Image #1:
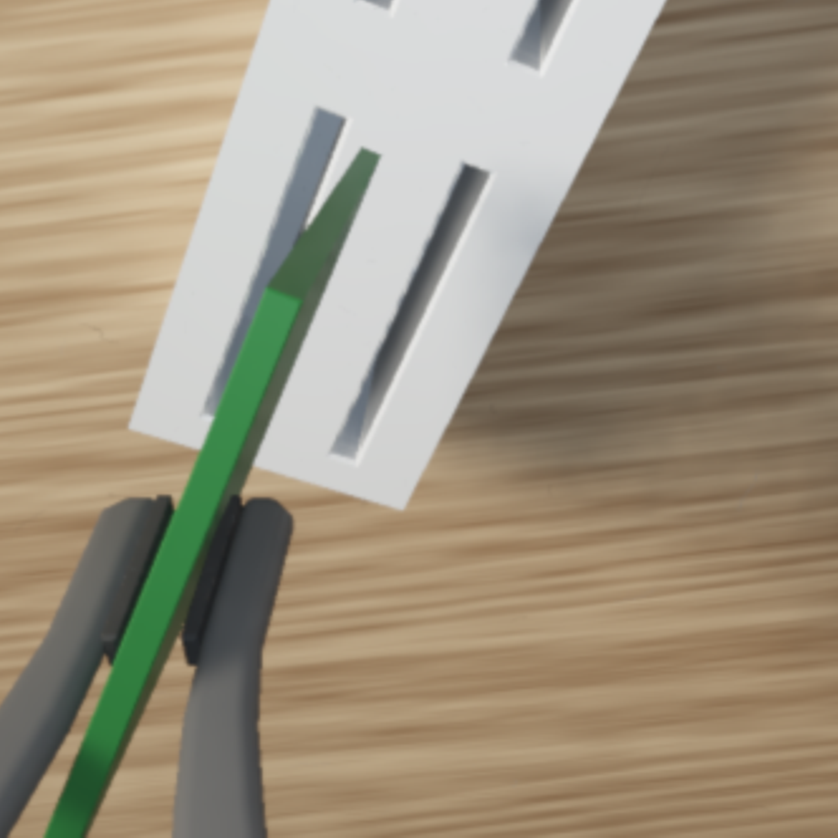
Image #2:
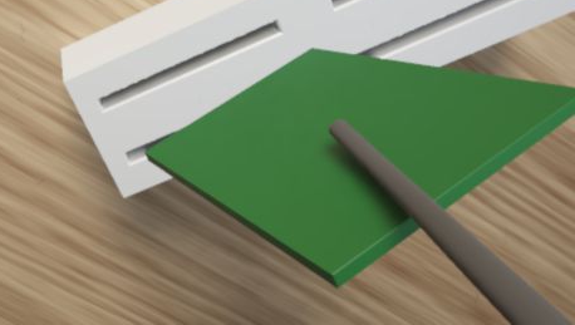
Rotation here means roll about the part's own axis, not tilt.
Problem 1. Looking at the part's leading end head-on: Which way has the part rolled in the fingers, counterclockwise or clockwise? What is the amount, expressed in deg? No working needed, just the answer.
counterclockwise, 23 deg
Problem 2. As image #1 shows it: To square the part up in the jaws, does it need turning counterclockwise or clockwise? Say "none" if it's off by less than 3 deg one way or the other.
counterclockwise
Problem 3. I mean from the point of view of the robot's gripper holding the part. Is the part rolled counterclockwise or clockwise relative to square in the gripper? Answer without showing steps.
clockwise
